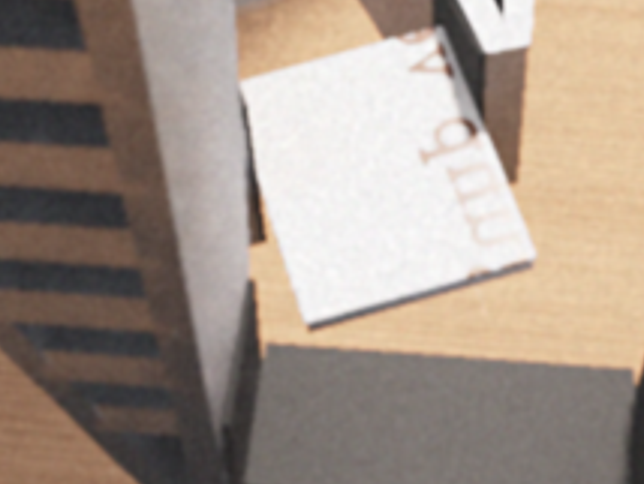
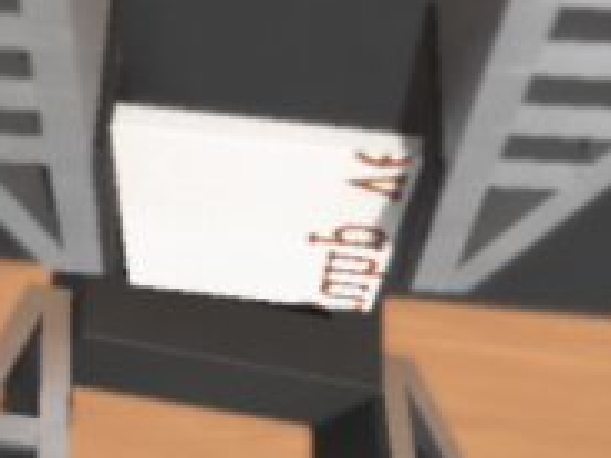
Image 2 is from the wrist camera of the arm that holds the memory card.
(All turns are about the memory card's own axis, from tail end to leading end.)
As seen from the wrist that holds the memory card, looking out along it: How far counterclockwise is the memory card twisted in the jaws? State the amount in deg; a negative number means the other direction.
-3.8
